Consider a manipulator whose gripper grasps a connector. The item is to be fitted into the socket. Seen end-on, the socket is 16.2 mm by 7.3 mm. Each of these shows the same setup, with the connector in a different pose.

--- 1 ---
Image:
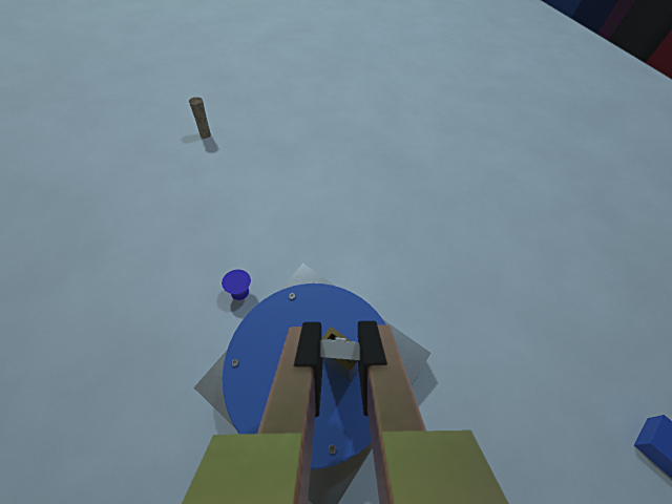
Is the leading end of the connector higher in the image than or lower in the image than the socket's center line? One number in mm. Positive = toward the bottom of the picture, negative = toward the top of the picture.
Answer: -0.1

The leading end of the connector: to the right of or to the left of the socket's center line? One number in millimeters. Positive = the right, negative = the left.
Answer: 0.0

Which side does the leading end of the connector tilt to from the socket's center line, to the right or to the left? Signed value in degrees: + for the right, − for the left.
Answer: -1

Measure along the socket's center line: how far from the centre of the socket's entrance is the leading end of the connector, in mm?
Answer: Can't tell exactly from nearly end-on: roughly 0 to 13 mm. A look from the side would settle it.

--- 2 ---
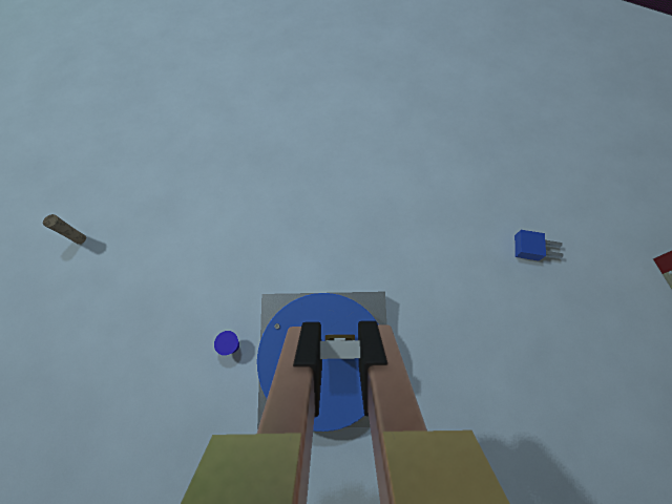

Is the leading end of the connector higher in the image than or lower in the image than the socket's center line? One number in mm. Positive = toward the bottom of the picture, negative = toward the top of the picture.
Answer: 0.0

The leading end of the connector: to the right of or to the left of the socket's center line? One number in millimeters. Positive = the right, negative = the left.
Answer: 0.0

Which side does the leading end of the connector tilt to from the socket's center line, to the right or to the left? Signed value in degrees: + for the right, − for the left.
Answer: 0

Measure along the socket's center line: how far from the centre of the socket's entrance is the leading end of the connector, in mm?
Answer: Can't tell exactly from nearly end-on: roughly 61 to 86 mm. A look from the side would settle it.

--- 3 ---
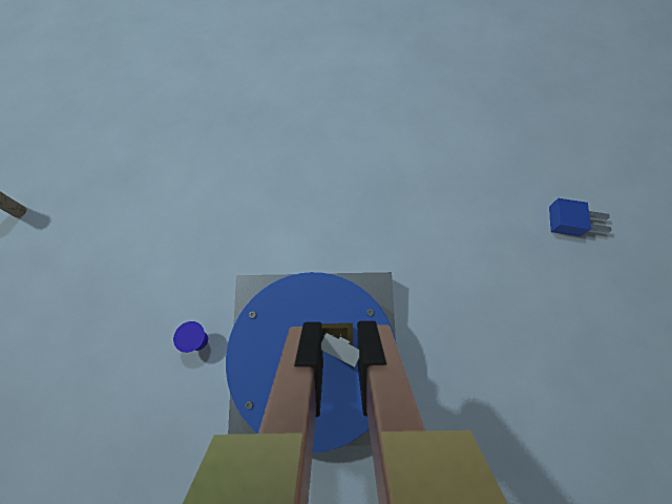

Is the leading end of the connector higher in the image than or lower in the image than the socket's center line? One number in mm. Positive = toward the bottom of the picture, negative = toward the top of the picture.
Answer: 5.8

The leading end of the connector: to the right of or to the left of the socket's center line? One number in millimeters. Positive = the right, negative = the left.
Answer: 3.9

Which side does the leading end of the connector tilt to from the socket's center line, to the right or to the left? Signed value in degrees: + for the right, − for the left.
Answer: 0

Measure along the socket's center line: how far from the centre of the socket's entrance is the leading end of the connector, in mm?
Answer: Can't tell exactly from nearly end-on: roughly 0 to 15 mm. A look from the side would settle it.

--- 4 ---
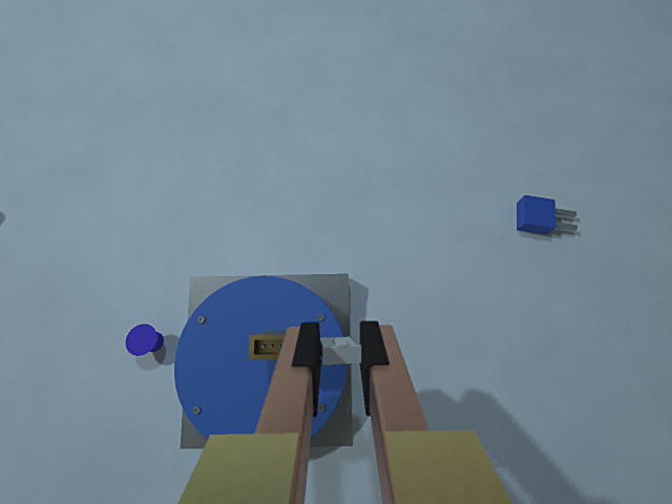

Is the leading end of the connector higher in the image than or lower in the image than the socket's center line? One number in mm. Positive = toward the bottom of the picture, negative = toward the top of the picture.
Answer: -1.6

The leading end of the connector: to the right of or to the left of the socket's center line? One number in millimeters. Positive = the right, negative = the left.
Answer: 32.3

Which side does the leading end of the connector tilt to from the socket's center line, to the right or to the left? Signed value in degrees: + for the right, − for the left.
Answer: -10

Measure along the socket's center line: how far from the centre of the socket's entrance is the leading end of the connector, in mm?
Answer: Can't tell exactly from nearly end-on: roughly 0 to 14 mm. A look from the side would settle it.

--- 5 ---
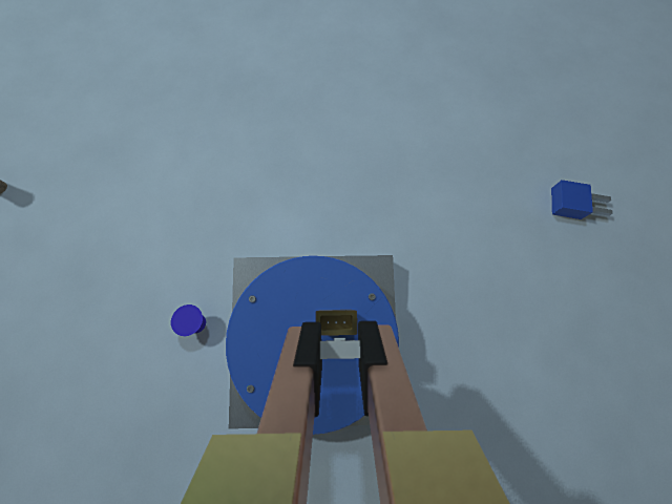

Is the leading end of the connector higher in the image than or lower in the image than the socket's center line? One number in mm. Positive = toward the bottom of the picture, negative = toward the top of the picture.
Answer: 12.1

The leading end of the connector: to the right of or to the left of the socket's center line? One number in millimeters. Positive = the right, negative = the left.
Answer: 1.8

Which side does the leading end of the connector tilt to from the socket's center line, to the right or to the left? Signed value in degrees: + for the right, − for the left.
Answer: 2

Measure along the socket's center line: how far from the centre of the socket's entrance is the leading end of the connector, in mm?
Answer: Can't tell exactly from nearly end-on: roughly 0 to 12 mm. A look from the side would settle it.

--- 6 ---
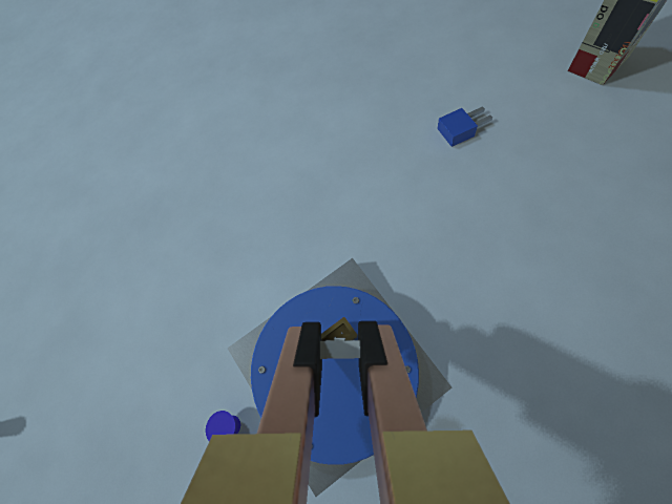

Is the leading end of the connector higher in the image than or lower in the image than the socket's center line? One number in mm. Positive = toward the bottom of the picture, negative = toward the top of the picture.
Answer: 5.0

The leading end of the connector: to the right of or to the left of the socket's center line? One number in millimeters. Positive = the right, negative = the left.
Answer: 3.2

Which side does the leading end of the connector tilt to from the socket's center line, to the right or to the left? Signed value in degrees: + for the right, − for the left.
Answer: -3

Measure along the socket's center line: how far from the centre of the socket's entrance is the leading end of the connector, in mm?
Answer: Can't tell exactly from nearly end-on: roughly 4 to 23 mm. A look from the side would settle it.

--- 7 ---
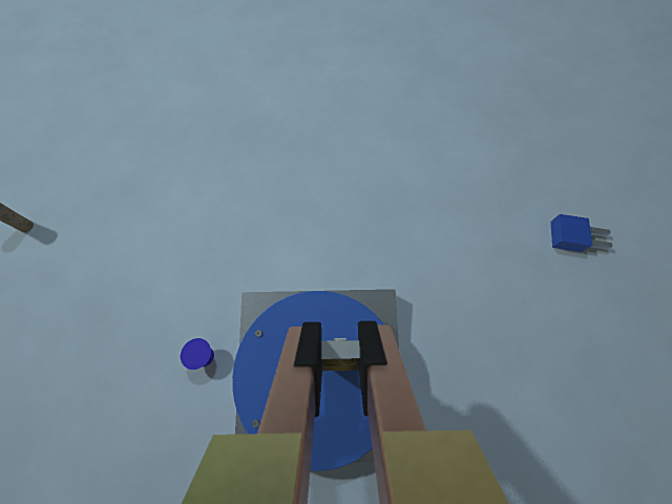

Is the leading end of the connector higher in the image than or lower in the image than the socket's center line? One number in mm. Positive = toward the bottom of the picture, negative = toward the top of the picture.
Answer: -5.6

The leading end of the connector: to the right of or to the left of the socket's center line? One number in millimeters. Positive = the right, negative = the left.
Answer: -0.7

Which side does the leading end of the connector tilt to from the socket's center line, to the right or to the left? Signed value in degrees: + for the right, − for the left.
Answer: -5

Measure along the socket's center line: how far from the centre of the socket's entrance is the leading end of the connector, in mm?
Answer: Can't tell exactly from nearly end-on: roughly 3 to 22 mm. A look from the side would settle it.

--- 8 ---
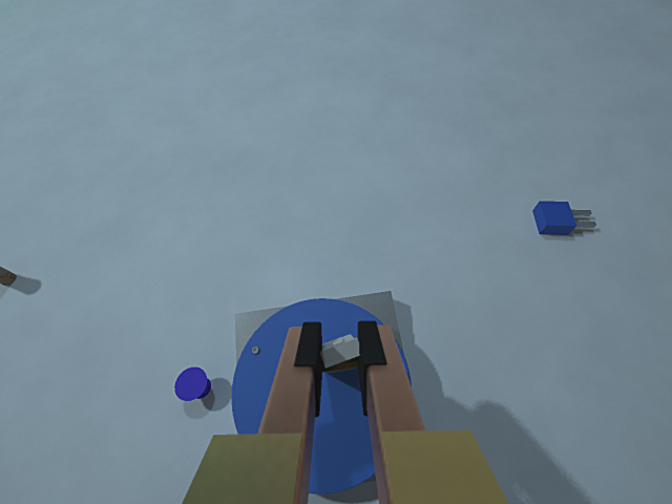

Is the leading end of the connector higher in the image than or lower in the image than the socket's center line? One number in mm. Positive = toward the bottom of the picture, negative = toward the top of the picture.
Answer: -4.9

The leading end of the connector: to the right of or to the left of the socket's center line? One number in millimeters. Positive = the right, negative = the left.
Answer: -0.9

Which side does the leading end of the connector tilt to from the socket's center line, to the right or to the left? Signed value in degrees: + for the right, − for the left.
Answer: -5

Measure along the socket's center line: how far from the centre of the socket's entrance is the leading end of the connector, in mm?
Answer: Can't tell exactly from nearly end-on: roughly 0 to 13 mm. A look from the side would settle it.
